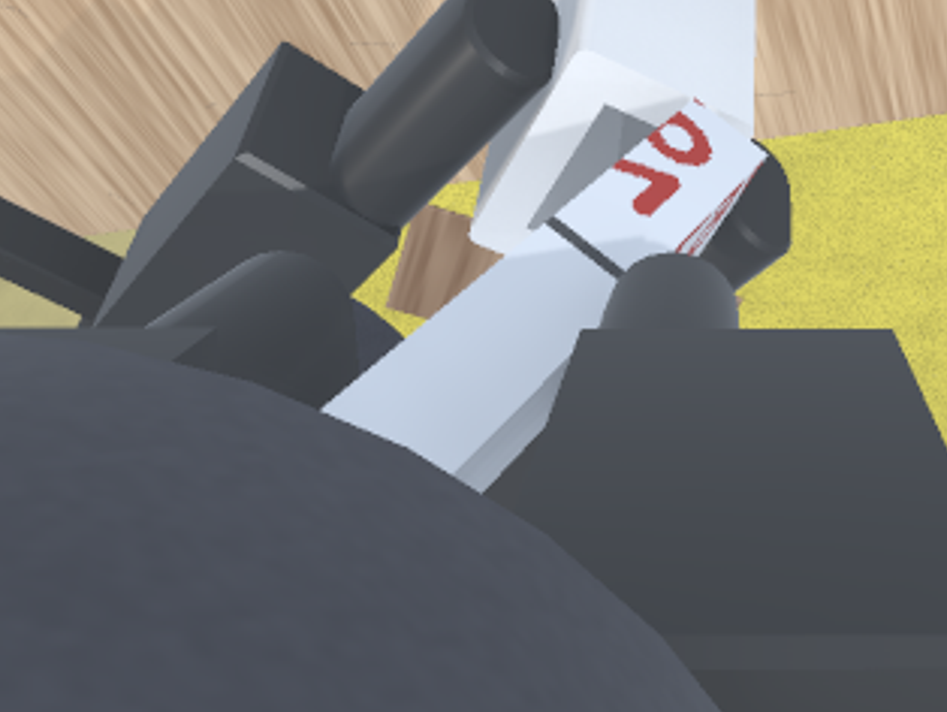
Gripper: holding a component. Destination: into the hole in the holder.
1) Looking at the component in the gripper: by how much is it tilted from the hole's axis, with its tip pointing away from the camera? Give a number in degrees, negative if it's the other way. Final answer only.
13
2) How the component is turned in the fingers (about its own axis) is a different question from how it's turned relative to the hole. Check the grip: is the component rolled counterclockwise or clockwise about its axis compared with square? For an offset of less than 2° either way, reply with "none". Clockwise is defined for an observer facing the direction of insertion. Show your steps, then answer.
Across its tip, its midline runs from [661, 167] to [719, 213]
Square in the fingers, that would run from [657, 183] to [724, 197]
So it's rolled about 30° clockwise
Final answer: clockwise
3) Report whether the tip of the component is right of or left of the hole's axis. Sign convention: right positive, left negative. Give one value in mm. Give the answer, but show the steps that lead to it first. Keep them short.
Tip at [690, 190], hole at [605, 186]
Gap along the axis ≈ 4.1 mm
Pushed straight in, it lands at [692, 168]
Its miss has a component of 84.7 px right
Scale that way ≈ 7.82 px/mm
Offset = 84.7 / 7.82 = 10.8 mm
Final answer: 10.8
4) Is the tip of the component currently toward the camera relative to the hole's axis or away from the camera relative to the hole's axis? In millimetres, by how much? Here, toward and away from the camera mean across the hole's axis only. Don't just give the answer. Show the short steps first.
Tip at [690, 190], hole at [605, 186]
Gap along the axis ≈ 4.1 mm
Pushed straight in, it lands at [692, 168]
Its miss has a component of 26.4 px toward the camera
Scale that way ≈ 5.82 px/mm
Offset = 26.4 / 5.82 = 4.5 mm
Final answer: toward, 4.5 mm
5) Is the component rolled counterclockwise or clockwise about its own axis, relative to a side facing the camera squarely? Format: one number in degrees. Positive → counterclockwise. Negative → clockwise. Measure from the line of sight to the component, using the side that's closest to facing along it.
11
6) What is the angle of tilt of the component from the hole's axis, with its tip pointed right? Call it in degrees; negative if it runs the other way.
25
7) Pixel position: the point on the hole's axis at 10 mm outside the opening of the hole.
[598, 241]
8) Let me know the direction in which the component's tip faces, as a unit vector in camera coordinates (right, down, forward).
[0.41, -0.50, 0.77]
